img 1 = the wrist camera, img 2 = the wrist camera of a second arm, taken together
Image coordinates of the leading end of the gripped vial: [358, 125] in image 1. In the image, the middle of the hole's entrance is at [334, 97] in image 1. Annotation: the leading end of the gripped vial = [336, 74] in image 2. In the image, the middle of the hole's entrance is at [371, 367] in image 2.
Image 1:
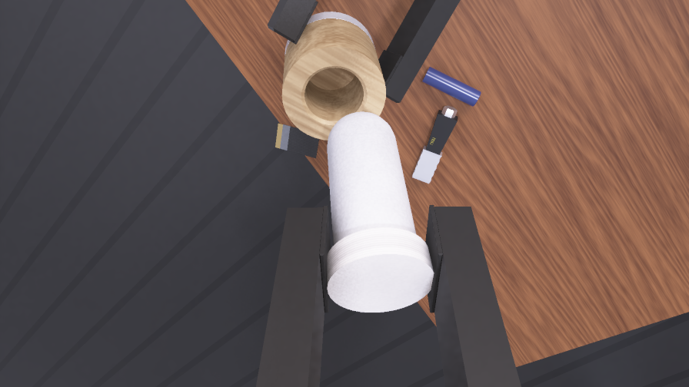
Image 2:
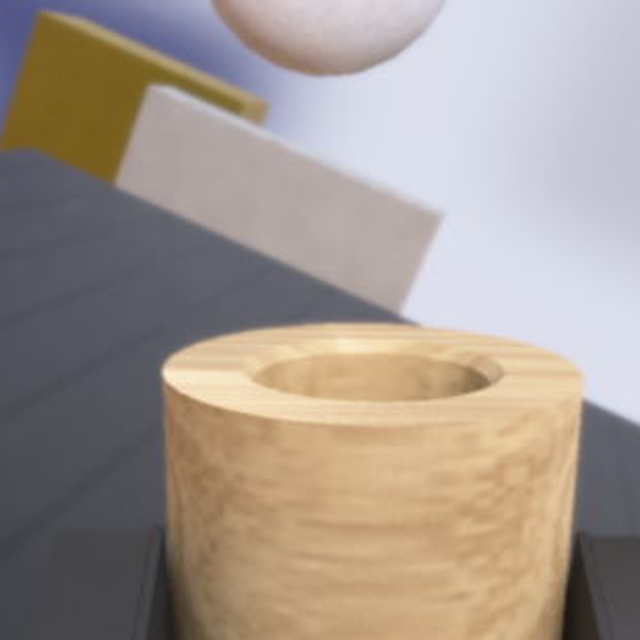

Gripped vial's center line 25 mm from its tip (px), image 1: [366, 180]
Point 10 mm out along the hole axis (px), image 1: [335, 110]
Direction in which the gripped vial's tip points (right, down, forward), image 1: [-0.07, -0.73, 0.68]
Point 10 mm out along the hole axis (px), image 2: [374, 257]
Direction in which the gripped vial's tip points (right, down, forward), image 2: [0.07, 0.97, 0.25]
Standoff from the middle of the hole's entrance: 25 mm
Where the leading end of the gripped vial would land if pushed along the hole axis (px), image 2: [331, 384]
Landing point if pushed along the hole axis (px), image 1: [352, 88]
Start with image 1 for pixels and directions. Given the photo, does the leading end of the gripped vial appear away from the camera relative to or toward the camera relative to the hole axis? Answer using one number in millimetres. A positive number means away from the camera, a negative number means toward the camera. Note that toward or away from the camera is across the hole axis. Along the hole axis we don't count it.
-3
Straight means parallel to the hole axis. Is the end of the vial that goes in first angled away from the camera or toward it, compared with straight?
toward
